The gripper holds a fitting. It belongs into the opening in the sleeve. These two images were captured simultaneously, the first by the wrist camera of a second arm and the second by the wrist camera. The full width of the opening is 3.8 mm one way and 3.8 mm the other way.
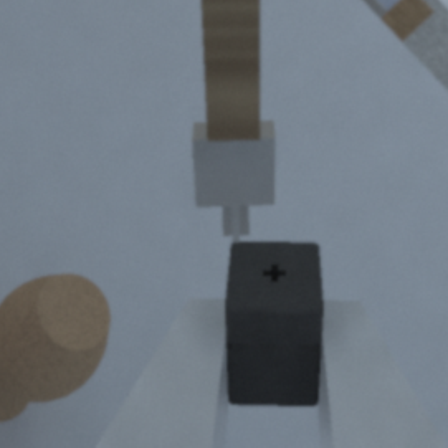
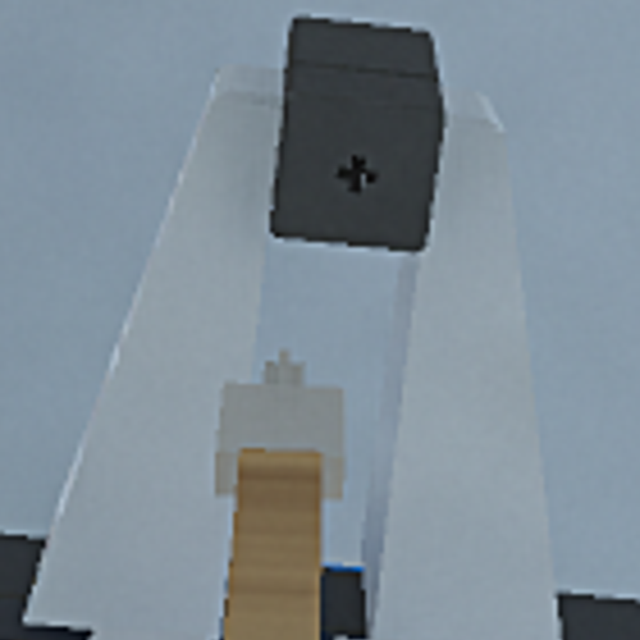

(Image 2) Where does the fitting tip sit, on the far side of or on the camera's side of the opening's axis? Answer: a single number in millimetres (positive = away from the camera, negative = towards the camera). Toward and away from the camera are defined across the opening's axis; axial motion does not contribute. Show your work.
Image 2: tip at (284, 367), opening at (356, 175)
Image 1: tip at (236, 233), opening at (274, 273)
Let g be the gap along the axis, d the offset away from image 2's camera, and s the offset to the right in image 2
s ≈ -6.5 mm
In image 2 it looks 16.6 mm out along the axis: 0.41 g + 0.91 d + 0.04 s = 16.6
In image 1 it looks 5.1 mm out along the axis: 0.7 g - 0.71 d + 0.08 s = 5.1
Solving: g = 18.4 mm, d = 10.2 mm
Answer: 10.2

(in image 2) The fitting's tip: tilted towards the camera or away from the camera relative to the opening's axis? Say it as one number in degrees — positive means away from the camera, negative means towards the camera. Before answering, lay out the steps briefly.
Tip at (284, 367)
30 mm back along its center line: (274, 581)
If it were straight, that would be at (274, 581)
The difference has a component of 0.0 px towards the camera
At about 11.84 px/mm, that's 0.0 / 11.84 = 0.0 mm
Its rear end leans asin(0.0 / 30) = 0° that way
Answer: 0

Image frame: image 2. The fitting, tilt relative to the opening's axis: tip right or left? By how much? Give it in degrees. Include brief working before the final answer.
Tip at (284, 367)
30 mm back along its center line: (274, 581)
If it were straight, that would be at (274, 581)
The difference has a component of 0.0 px right
At about 13.87 px/mm, that's 0.0 / 13.87 = 0.0 mm
Its rear end leans asin(0.0 / 30) = 0° that way
Answer: 0°
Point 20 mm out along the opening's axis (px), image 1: (275, 174)
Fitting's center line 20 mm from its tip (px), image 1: (233, 107)
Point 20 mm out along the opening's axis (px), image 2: (360, 271)
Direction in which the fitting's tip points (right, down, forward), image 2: [0.00, -0.29, 0.96]
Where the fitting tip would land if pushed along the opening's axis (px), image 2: (289, 271)
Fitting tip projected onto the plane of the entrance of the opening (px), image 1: (238, 327)
